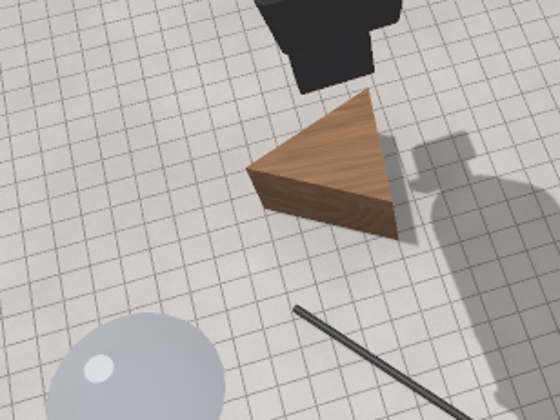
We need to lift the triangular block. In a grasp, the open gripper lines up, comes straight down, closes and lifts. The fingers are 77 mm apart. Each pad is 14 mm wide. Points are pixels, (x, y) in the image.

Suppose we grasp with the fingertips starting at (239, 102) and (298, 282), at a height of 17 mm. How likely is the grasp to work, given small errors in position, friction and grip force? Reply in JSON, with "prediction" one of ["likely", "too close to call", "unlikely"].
{"prediction": "too close to call"}
